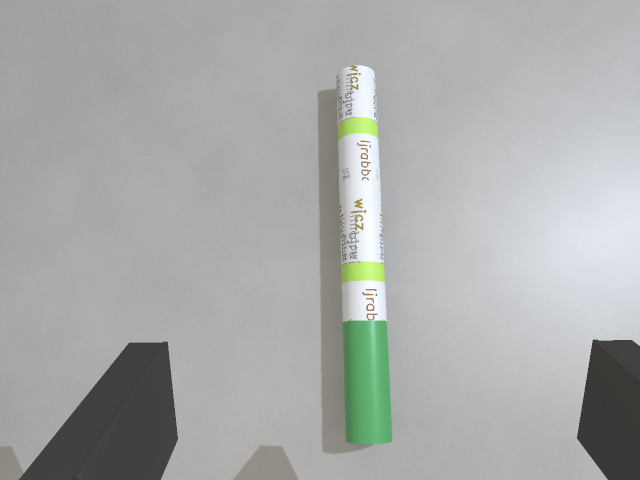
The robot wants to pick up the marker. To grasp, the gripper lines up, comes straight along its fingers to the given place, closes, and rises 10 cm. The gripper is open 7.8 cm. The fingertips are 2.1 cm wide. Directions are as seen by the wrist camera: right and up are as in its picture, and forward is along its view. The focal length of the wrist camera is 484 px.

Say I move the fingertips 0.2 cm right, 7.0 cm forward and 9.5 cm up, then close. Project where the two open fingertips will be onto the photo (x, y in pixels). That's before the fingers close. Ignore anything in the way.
[243, 43] and [476, 40]

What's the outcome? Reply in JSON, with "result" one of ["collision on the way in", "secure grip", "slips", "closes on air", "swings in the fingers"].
{"result": "closes on air"}

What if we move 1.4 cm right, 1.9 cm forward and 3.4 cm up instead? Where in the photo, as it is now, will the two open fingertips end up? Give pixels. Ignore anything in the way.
[260, 217] and [600, 214]
